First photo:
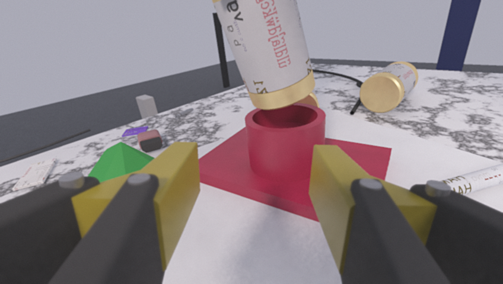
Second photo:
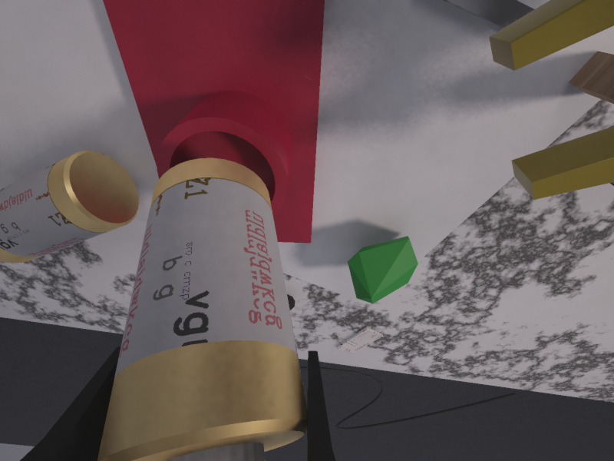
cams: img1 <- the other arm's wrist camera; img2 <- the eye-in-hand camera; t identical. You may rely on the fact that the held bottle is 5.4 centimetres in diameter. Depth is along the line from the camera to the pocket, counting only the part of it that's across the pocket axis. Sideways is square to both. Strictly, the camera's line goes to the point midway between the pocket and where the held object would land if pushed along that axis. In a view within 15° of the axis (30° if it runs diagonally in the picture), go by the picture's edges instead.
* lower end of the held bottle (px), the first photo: (283, 94)
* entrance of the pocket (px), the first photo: (284, 115)
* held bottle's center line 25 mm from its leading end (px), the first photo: (274, 65)
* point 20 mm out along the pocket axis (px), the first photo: (283, 92)
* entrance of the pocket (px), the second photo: (223, 182)
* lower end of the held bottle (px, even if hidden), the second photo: (214, 202)
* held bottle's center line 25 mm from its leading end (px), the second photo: (214, 241)
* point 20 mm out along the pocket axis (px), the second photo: (213, 203)
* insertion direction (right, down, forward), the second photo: [0.03, -0.64, 0.77]
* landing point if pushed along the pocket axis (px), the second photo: (223, 182)
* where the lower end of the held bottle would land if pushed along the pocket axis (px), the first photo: (284, 115)
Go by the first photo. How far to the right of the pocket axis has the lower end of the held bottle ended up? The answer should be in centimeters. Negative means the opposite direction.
-0.01
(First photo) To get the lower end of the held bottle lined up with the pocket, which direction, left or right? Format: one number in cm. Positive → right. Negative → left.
0.01
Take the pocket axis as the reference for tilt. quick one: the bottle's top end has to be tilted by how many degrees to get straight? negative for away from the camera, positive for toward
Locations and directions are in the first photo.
-7°
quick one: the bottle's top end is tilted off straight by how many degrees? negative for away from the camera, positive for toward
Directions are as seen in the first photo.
+7°
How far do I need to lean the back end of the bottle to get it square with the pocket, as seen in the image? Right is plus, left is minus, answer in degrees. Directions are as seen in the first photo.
14°
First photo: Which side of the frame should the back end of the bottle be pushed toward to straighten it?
Right
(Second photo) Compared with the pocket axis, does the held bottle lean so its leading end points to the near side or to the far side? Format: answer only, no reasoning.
near side
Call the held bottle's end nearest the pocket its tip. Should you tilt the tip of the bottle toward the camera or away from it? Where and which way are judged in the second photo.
away
